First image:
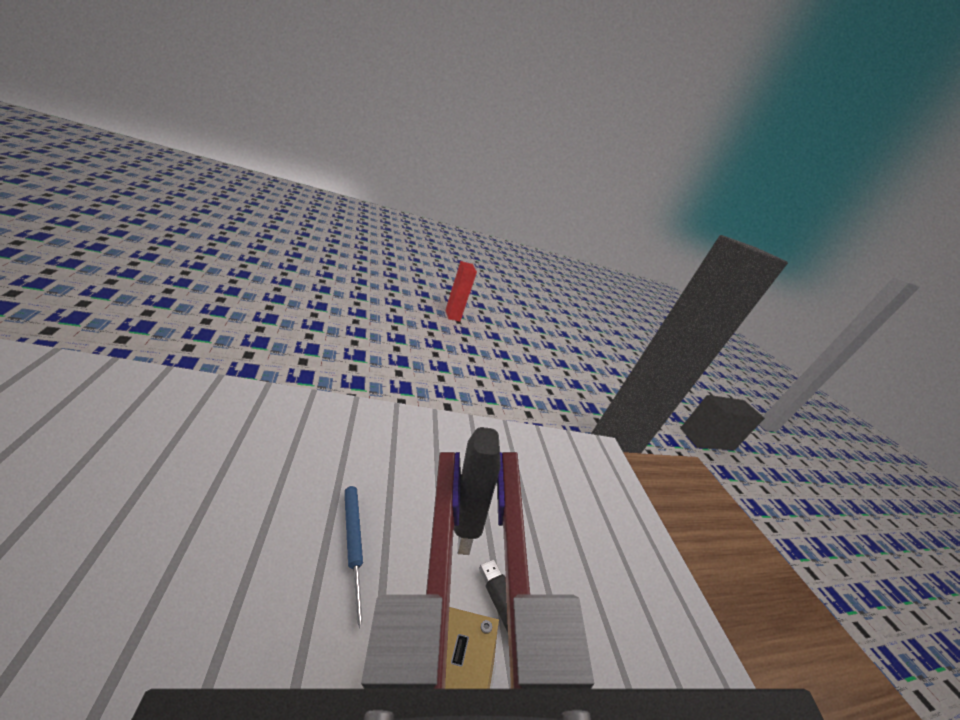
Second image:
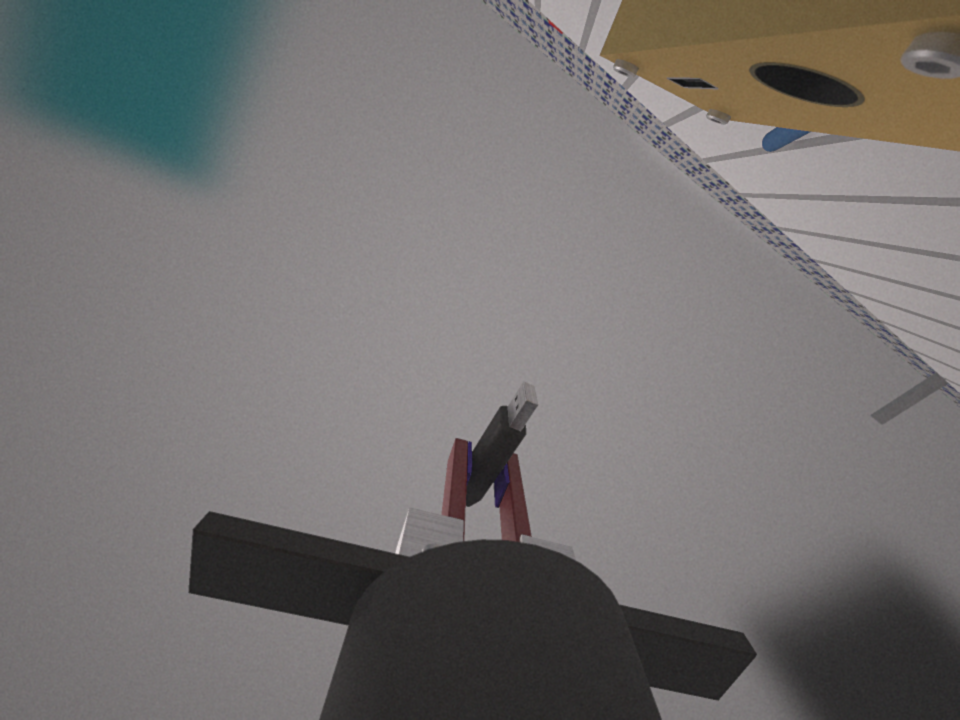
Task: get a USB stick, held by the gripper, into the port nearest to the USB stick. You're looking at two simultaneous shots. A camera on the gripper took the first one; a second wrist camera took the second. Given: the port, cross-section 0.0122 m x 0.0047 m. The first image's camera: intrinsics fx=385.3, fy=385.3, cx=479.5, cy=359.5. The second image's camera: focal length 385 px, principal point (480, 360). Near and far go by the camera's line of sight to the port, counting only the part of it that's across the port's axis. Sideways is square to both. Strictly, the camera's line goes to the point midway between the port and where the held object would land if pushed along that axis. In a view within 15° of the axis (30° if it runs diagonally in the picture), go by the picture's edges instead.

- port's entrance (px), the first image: (460, 649)
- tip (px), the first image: (464, 539)
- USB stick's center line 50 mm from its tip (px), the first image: (485, 444)
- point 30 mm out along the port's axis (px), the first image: (460, 615)
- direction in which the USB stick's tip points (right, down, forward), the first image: [-0.15, 0.82, 0.56]
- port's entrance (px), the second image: (691, 83)
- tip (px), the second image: (530, 392)
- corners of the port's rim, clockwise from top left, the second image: (668, 78), (700, 78), (716, 88), (683, 86)
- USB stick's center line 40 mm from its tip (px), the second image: (477, 474)
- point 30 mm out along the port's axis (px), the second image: (621, 215)
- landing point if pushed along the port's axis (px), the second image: (698, 80)
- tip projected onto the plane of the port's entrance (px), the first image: (460, 661)

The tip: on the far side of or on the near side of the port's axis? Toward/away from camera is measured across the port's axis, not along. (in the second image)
near side

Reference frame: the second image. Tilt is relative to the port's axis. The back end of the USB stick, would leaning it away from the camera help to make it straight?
Yes

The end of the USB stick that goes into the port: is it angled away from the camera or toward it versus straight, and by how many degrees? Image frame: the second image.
Away from the camera, 8°

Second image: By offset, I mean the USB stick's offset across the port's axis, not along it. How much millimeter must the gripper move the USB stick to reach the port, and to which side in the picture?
1.1 mm to the left

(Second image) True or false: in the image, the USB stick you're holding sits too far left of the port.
False

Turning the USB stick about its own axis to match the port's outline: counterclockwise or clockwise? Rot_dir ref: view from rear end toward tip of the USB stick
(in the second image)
clockwise

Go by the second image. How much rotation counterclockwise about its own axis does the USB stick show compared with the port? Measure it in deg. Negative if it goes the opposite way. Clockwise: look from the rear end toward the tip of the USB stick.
13

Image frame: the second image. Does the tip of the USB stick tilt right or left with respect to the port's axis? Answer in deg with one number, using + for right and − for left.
4

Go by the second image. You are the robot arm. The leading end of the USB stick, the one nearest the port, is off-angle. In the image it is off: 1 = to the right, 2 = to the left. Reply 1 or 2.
1

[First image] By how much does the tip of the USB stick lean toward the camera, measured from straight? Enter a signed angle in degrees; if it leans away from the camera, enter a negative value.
-6°

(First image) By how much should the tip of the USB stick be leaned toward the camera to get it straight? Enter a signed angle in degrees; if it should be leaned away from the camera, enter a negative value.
6°

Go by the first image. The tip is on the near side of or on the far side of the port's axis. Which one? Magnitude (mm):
near side, 4.9 mm
